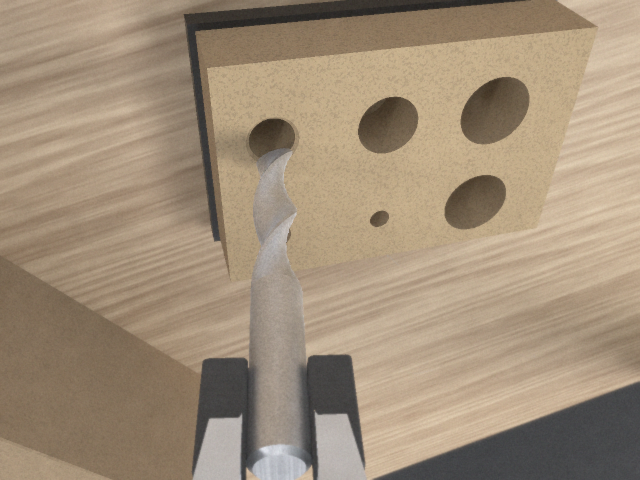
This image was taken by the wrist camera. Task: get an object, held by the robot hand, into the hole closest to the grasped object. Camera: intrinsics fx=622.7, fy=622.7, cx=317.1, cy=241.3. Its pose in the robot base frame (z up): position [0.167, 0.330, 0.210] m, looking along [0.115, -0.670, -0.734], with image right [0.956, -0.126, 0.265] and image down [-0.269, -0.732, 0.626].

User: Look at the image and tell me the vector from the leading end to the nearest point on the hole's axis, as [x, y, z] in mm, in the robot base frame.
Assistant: [1.0, 4.4, 0.0]
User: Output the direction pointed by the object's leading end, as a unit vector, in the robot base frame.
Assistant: [0.20, -0.02, -0.98]
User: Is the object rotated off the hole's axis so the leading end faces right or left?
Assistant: Right
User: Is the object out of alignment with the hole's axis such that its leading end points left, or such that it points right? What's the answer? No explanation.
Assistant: Right
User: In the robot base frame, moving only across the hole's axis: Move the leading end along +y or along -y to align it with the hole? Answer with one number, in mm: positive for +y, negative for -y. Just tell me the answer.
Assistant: +4.4
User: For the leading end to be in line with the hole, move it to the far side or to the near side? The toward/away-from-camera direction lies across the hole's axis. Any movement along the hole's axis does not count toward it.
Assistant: Near side
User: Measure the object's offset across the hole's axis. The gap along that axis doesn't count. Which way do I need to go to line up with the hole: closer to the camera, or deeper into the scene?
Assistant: Closer to the camera.
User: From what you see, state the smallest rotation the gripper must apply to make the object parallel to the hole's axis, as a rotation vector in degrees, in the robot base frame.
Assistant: [1, 12, 0]
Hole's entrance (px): (272, 141)
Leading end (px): (274, 158)
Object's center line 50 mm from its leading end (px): (276, 262)
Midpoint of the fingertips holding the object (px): (277, 367)
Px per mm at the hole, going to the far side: 2.6
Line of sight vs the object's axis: 33°
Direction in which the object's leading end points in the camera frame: [-0.06, -0.65, 0.76]
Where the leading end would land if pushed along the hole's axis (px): (272, 153)
